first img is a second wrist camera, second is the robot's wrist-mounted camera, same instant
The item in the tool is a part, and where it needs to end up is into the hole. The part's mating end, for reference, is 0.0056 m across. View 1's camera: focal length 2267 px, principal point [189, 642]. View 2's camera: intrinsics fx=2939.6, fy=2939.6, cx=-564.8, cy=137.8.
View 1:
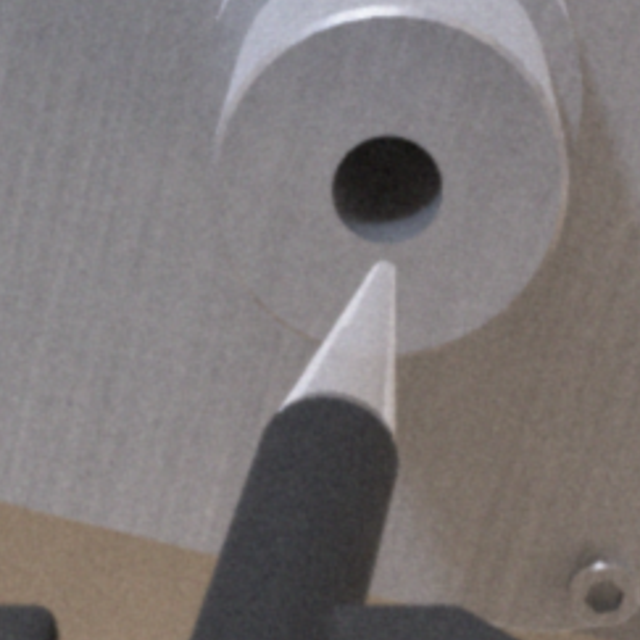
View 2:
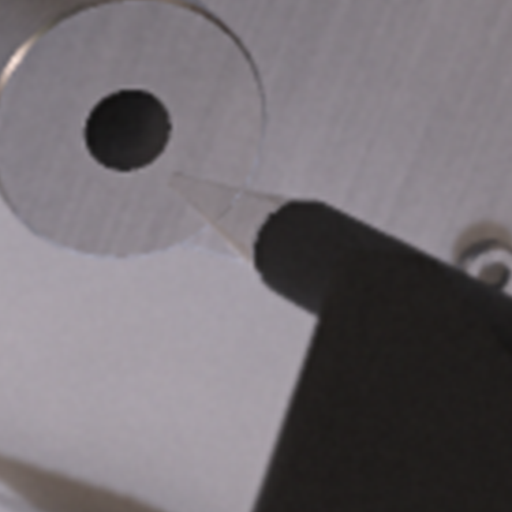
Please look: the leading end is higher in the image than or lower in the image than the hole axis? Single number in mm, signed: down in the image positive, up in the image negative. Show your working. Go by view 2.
Leading end at [176, 181], hole at [127, 130]
Gap along the axis ≈ 12.4 mm
Pushed straight in, it lands at [129, 123]
Its miss has a component of 7.2 px up in the image
Scale that way ≈ 13.74 px/mm
Offset = 7.2 / 13.74 = 0.5 mm
=> -0.5

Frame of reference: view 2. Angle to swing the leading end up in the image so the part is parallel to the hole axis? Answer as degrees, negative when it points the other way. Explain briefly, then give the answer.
Leading end at [176, 181]
20 mm back along its center line: [309, 252]
If it were straight, that would be at [266, 290]
The difference has a component of 36.3 px up in the image
At about 15.97 px/mm, that's 36.3 / 15.97 = 2.3 mm
Its tail end leans asin(2.3 / 20) = 7° that way, so its leading end points down in the image
=> 7

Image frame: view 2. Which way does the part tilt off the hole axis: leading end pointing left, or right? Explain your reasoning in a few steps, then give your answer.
Leading end at [176, 181]
20 mm back along its center line: [309, 252]
If it were straight, that would be at [266, 290]
The difference has a component of 40.7 px right
At about 16.85 px/mm, that's 40.7 / 16.85 = 2.4 mm
Its tail end leans asin(2.4 / 20) = 7° that way, so its leading end points left
=> left
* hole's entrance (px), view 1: [387, 190]
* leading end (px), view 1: [384, 271]
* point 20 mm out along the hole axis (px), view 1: [383, 311]
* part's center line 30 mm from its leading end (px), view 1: [287, 596]
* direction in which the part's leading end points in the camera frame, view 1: [0.20, -0.56, 0.81]
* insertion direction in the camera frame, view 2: [-0.03, -0.31, 0.95]
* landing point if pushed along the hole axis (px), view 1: [386, 199]
